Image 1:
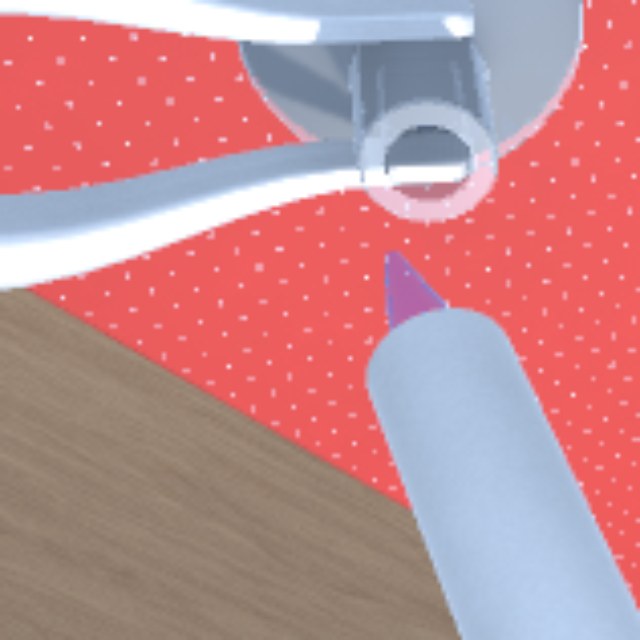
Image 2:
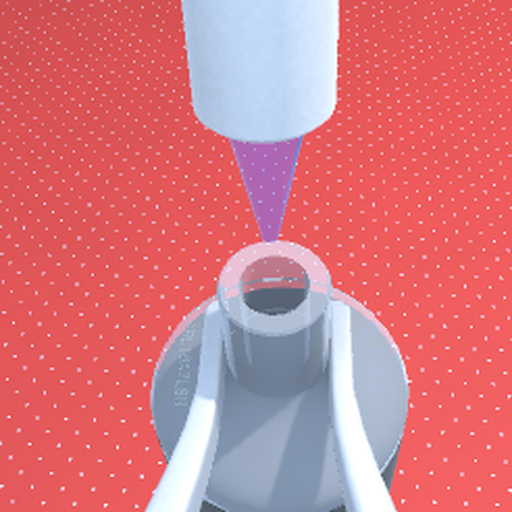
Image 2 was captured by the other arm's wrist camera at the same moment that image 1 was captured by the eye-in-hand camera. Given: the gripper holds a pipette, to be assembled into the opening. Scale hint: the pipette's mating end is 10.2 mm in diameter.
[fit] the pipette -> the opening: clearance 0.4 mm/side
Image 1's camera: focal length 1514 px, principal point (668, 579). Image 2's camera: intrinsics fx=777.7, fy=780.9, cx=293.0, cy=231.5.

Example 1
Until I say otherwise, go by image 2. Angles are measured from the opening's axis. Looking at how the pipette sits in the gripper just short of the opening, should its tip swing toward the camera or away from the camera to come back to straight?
Its tip should swing 12° away from the camera.
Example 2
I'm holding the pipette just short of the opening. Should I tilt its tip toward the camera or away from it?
Away from the camera.
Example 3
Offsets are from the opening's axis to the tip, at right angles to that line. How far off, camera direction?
5 mm too close to the camera.
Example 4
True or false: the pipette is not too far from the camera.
True
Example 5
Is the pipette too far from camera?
No
